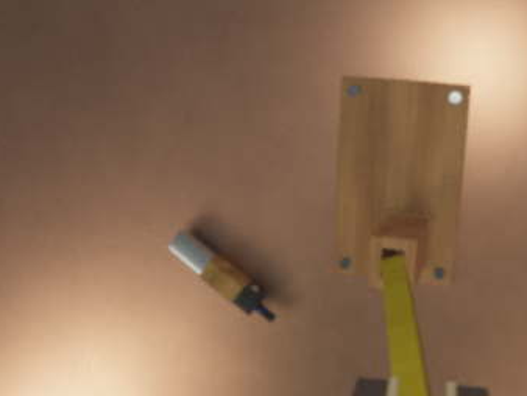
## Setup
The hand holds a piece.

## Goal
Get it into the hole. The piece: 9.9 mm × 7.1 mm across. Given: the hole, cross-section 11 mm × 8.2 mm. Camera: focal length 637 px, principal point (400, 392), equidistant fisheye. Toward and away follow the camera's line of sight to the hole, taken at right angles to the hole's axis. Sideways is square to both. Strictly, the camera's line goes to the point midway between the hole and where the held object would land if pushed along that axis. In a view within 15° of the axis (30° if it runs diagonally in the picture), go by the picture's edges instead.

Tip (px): (395, 271)
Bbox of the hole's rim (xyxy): [380, 248, 404, 279]
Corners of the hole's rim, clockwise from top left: (381, 248), (404, 250), (402, 279), (380, 277)
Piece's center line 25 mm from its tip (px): (401, 309)
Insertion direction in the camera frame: [0.16, -0.46, 0.87]
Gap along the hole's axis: 27.8 mm
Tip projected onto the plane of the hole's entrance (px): (408, 248)
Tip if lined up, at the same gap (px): (377, 288)
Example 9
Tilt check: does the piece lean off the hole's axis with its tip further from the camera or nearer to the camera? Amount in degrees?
1 degree nearer
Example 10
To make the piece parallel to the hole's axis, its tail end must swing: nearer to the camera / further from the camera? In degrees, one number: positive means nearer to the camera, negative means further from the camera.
1
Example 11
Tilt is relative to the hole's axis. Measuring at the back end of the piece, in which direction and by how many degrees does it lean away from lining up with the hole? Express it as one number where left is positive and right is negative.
-15°
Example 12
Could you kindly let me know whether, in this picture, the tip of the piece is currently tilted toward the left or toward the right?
The tip is tilted toward the left.
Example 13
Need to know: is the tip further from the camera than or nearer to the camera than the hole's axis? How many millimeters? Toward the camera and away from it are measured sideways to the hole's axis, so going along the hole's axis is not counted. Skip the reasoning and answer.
8.0 mm nearer
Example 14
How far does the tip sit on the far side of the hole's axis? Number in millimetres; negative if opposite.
-8.0
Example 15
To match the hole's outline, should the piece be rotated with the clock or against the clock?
with
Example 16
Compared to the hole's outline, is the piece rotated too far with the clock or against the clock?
against
